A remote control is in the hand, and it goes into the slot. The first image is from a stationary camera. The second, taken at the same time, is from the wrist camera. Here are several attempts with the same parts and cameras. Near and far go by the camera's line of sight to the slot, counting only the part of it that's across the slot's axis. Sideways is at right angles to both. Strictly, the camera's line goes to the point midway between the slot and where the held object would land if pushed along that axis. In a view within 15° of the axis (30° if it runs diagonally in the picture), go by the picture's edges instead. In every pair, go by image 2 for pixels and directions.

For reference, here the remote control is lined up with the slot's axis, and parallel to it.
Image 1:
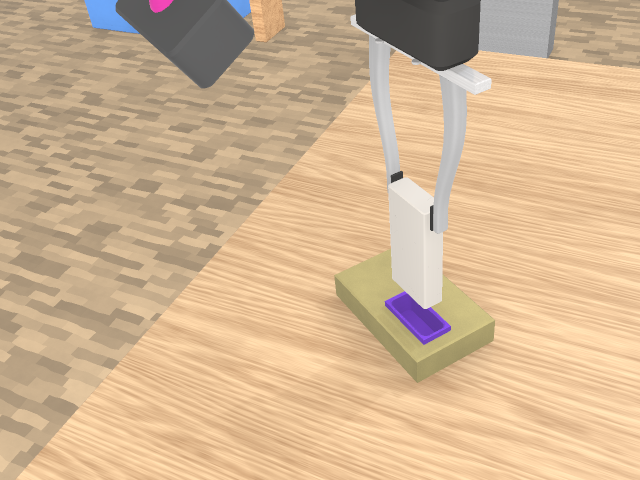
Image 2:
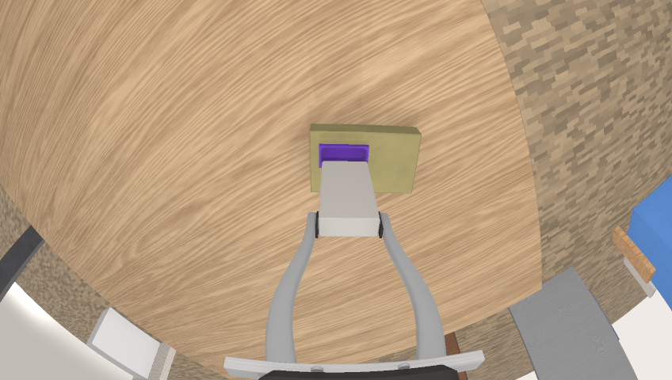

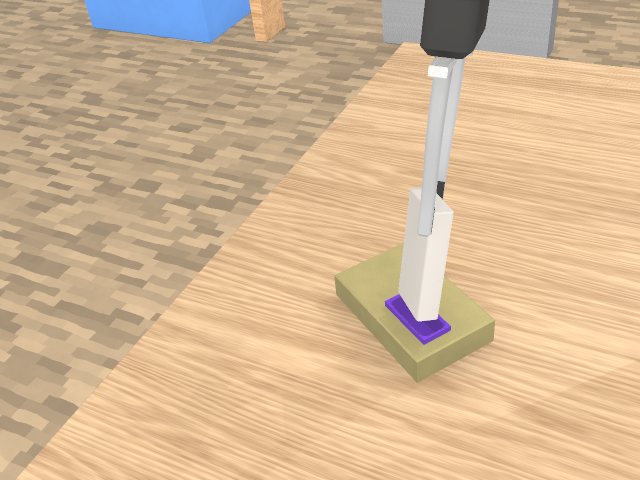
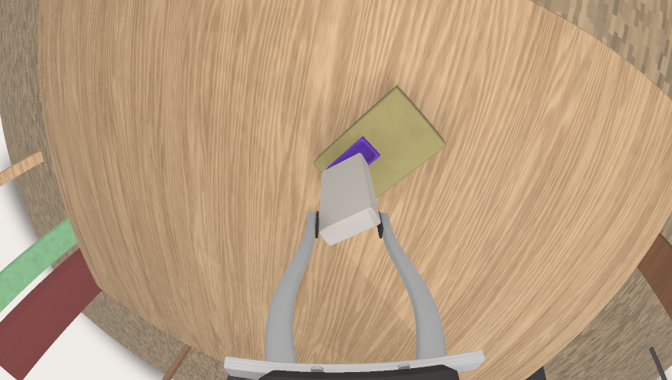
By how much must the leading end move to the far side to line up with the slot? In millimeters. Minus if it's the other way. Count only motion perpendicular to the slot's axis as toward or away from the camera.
-2.8

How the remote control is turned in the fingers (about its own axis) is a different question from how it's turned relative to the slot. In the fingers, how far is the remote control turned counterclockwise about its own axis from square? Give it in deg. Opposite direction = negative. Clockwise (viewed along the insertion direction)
31

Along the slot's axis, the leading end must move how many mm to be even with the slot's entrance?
12.5 mm

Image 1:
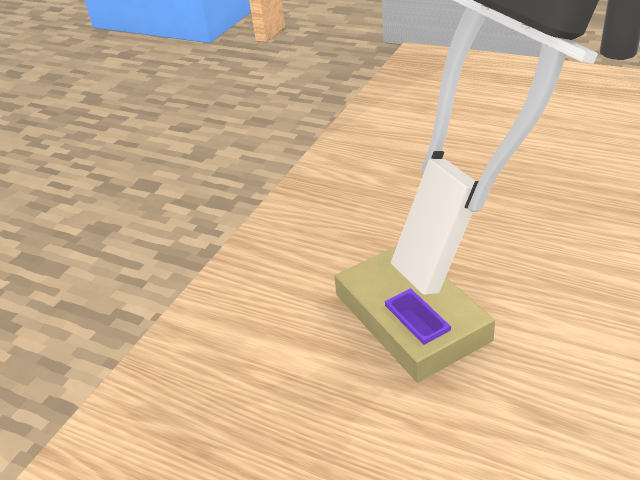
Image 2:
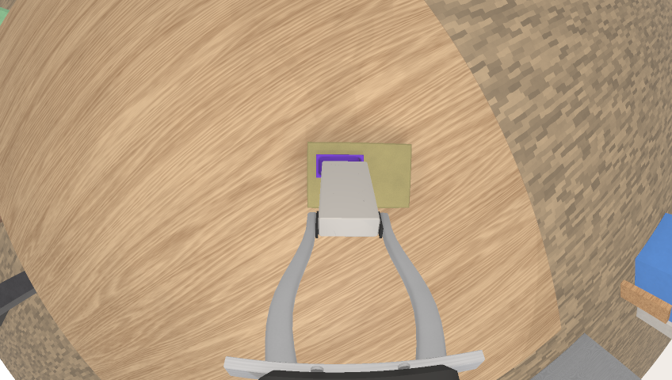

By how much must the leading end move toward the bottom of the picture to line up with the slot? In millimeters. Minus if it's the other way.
0.1

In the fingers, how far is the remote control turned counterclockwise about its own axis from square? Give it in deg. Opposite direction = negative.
0

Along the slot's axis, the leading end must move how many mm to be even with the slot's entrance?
32.5 mm

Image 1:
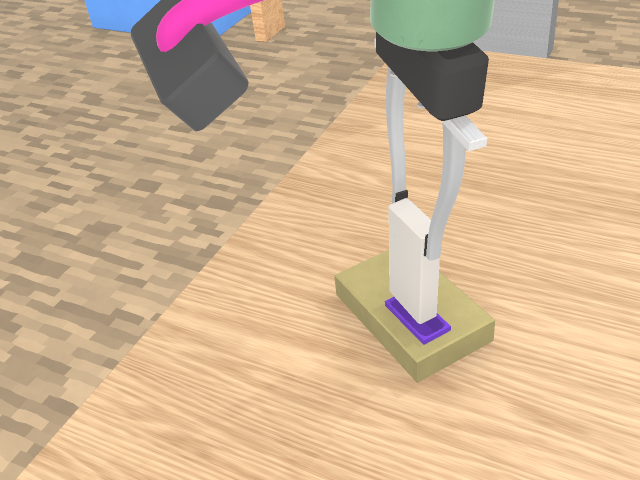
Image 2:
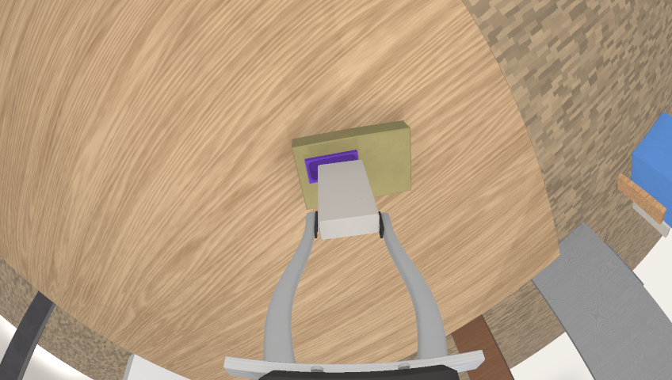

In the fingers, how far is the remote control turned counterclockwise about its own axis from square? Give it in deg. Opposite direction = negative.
8

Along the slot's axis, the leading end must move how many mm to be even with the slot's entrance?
4.3 mm
